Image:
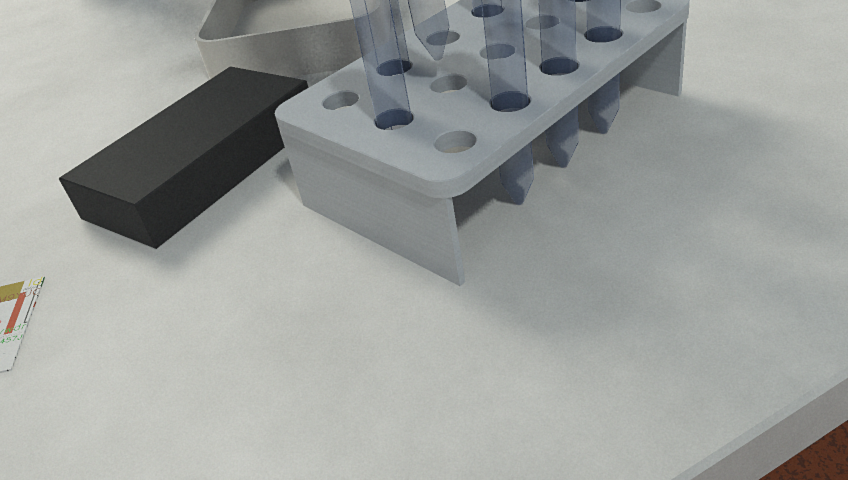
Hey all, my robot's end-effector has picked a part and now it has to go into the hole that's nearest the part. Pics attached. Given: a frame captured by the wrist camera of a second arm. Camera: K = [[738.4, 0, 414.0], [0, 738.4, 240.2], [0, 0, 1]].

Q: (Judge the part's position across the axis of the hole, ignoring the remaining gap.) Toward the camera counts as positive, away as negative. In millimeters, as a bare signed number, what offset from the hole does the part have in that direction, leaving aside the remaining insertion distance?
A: -1
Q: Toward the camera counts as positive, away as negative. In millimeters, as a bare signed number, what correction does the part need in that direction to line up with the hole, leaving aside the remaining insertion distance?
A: 1
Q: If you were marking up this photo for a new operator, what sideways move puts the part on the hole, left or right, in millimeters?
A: Right, 3 mm
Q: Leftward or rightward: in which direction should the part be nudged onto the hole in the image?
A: Rightward
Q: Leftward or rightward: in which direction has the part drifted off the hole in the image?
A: Leftward
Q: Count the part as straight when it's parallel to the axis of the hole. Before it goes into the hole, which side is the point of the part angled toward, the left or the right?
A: It's angled toward the right.
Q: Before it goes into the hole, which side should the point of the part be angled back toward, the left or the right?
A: It should be angled back toward the left.
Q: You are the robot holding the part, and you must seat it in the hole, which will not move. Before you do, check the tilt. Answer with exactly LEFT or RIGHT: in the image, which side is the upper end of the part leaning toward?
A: LEFT
